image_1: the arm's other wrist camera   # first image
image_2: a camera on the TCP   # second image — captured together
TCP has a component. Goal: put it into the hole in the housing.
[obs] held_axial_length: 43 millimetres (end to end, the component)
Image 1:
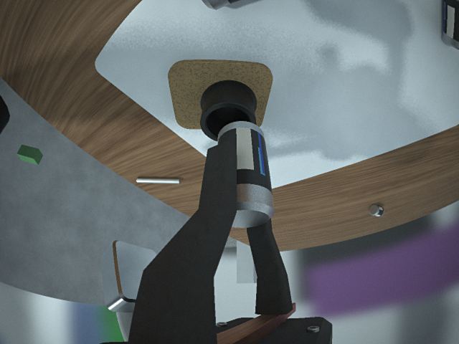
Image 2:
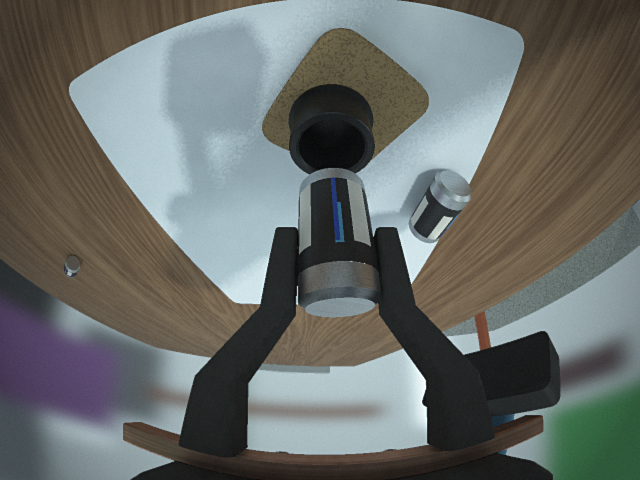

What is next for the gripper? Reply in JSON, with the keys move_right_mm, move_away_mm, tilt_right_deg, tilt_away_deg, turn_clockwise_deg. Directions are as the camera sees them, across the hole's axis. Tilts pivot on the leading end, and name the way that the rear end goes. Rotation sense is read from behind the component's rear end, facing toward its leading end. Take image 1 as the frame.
{"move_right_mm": -6.7, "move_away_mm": 3.7, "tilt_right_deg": 0, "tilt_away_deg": 3, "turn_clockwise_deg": 0}
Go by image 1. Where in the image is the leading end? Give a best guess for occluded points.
(240, 136)
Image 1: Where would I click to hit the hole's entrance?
(228, 125)
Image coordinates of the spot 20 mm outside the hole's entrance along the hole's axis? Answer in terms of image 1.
(227, 153)
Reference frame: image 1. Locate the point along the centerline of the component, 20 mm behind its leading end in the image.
(242, 168)
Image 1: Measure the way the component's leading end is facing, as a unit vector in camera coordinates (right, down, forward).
[0.00, -0.83, 0.56]
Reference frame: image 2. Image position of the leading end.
(331, 187)
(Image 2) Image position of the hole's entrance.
(331, 149)
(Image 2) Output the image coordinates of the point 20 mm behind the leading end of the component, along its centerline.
(335, 235)
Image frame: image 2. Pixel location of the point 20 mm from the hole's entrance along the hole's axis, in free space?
(333, 188)
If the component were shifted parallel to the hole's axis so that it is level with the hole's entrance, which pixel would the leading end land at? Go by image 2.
(331, 165)
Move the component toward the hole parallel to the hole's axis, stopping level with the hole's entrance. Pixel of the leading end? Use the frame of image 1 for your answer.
(240, 120)
